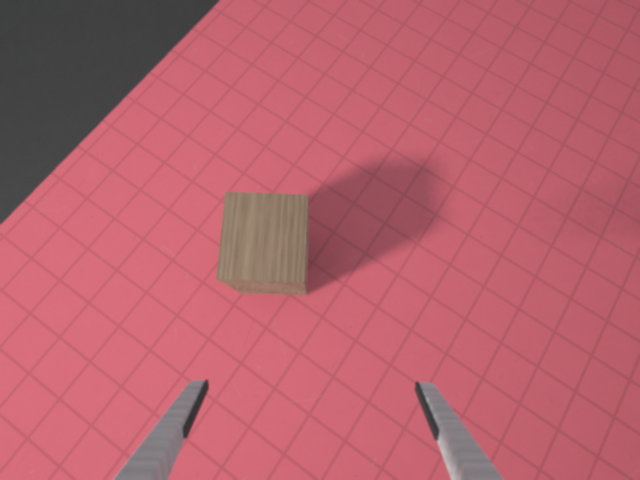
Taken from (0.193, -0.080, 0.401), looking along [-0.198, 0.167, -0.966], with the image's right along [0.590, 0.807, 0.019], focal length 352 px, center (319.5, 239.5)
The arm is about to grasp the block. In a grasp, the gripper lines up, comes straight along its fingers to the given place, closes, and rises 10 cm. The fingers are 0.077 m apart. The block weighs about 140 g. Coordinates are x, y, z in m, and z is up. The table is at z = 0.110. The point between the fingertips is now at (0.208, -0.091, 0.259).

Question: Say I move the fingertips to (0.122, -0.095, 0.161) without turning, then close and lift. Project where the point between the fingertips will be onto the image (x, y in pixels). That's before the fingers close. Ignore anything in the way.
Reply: (235, 260)

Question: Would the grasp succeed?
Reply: No

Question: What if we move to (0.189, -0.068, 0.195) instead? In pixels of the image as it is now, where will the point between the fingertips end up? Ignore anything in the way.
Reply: (326, 315)

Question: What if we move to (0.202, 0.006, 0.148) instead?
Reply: (416, 271)

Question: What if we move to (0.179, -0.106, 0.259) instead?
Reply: (237, 344)

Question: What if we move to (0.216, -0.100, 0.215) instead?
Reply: (308, 396)

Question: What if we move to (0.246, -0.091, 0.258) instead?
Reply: (374, 476)

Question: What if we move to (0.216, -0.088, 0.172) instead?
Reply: (325, 373)
